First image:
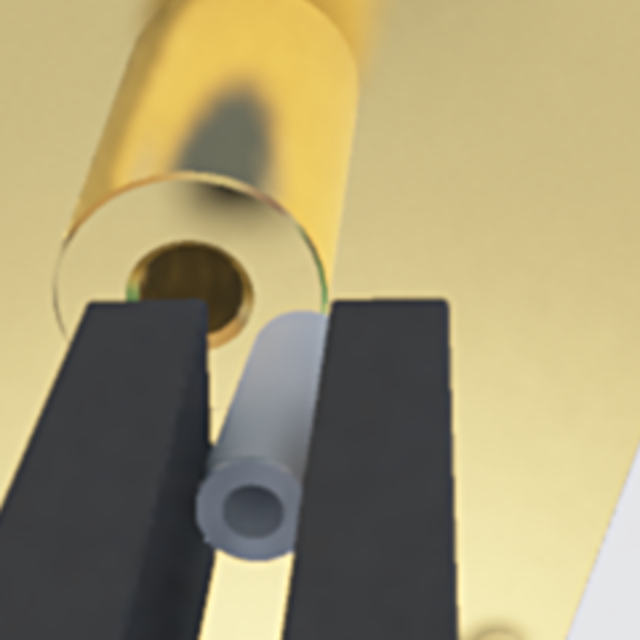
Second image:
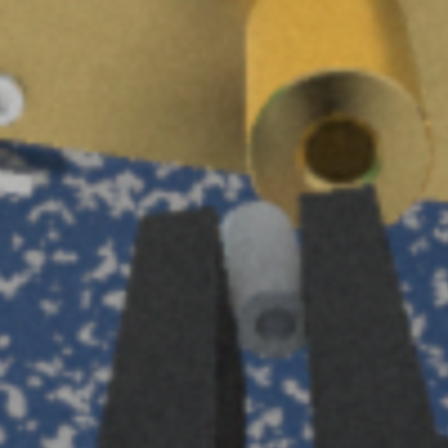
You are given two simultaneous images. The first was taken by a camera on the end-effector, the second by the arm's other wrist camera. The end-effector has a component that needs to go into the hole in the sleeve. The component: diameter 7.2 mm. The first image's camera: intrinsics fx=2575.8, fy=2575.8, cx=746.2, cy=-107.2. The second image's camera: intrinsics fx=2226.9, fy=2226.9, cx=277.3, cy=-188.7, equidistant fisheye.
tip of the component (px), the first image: (305, 359)
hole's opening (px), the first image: (190, 297)
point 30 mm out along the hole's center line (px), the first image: (128, 543)
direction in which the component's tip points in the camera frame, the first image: [0.00, -0.31, 0.95]
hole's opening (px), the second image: (340, 155)
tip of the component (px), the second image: (256, 235)
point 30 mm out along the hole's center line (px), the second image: (354, 281)
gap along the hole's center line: 12 mm
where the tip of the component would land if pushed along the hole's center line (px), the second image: (255, 186)
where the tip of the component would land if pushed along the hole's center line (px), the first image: (319, 269)

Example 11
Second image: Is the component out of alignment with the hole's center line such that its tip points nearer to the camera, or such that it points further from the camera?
nearer

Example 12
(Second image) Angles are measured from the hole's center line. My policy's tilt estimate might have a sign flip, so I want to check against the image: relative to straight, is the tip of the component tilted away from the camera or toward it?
The tip is tilted toward the camera.

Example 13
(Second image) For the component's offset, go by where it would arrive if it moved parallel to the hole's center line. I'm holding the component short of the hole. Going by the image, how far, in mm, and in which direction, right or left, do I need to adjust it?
9 mm, right

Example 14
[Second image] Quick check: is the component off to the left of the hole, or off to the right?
It's off to the left.

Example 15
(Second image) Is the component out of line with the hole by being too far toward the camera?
No

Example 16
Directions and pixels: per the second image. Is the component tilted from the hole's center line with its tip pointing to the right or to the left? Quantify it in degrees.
5 degrees left

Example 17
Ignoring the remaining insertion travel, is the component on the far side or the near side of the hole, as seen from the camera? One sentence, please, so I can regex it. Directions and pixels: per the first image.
It is on the near side.

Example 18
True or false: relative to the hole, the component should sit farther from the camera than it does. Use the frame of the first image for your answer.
True
